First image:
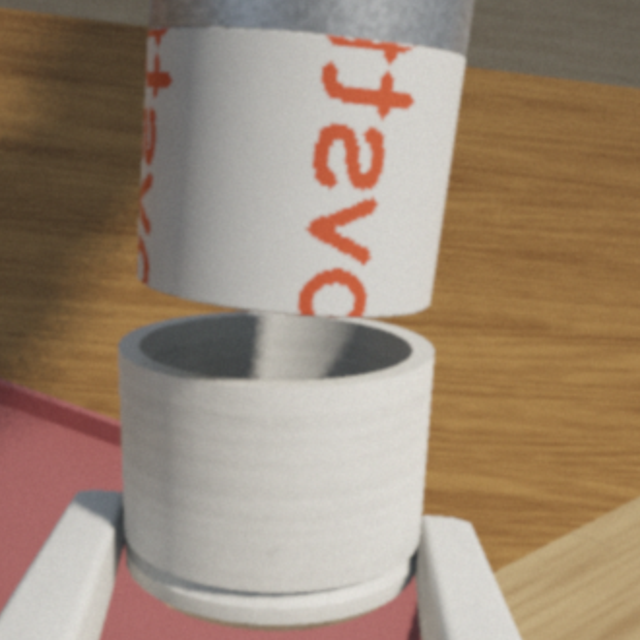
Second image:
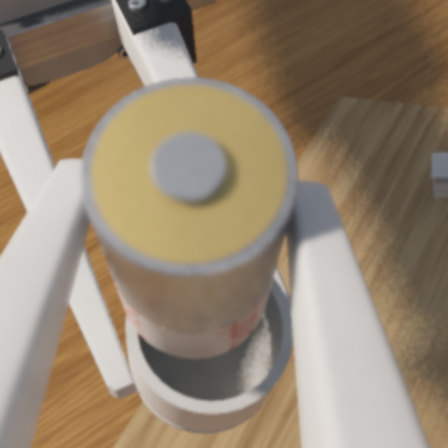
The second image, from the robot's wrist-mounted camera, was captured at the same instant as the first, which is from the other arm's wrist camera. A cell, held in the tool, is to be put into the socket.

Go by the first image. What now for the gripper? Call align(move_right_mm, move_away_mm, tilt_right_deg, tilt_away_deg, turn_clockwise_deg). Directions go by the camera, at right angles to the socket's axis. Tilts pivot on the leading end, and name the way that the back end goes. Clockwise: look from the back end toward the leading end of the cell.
align(-0.6, 6.3, -4, -2, 0)
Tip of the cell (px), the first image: [282, 290]
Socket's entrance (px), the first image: [275, 343]
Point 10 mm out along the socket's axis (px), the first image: [277, 239]
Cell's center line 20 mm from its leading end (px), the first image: [306, 47]
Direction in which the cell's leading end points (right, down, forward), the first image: [-0.09, 0.94, 0.33]
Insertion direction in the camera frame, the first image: [-0.01, 0.93, 0.36]
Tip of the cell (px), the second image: [194, 283]
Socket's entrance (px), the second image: [210, 325]
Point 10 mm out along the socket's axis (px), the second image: [213, 308]
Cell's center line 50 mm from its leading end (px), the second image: [188, 168]
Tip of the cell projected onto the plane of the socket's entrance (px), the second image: [193, 295]
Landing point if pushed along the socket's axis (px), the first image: [281, 360]
